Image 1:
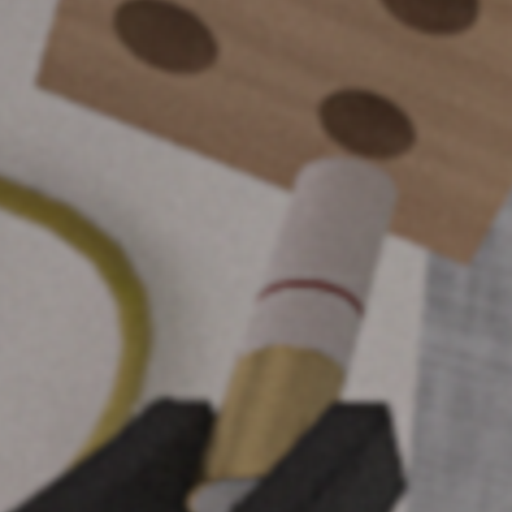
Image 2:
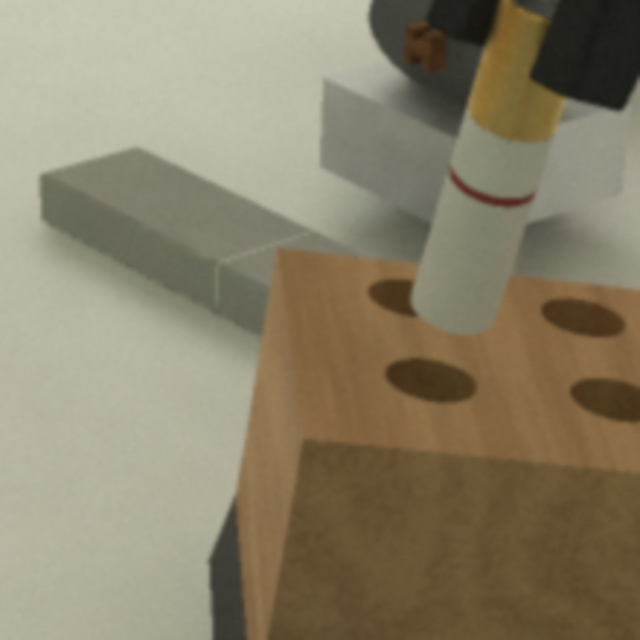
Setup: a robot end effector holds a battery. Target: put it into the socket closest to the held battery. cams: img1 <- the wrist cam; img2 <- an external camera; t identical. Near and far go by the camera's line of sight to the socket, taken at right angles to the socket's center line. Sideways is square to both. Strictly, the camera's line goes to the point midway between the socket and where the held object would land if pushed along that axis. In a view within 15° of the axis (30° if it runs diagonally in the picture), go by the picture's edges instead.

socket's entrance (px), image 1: (367, 125)
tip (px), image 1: (347, 187)
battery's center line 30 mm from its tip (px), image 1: (285, 391)
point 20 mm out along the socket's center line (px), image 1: (290, 235)
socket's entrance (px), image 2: (431, 380)
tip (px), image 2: (452, 309)
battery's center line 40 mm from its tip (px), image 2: (540, 27)
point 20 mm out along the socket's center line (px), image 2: (460, 232)
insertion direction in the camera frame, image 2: [-0.18, 0.91, 0.37]
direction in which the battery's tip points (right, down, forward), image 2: [-0.24, 0.81, 0.54]
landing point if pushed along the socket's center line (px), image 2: (436, 388)
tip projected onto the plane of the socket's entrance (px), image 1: (385, 130)
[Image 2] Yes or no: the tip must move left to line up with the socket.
yes
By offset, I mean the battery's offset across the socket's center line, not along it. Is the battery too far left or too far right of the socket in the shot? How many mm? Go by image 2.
Right, 0.9 mm
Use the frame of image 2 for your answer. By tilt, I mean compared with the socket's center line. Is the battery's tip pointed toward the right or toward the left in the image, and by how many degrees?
Toward the left, 5°
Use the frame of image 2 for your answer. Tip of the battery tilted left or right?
Left
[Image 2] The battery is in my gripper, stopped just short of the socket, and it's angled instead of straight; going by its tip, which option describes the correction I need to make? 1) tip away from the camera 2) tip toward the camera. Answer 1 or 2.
2
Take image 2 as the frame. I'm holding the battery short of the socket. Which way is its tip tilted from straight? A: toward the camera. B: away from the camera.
B
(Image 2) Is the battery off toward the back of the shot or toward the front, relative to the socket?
Toward the front
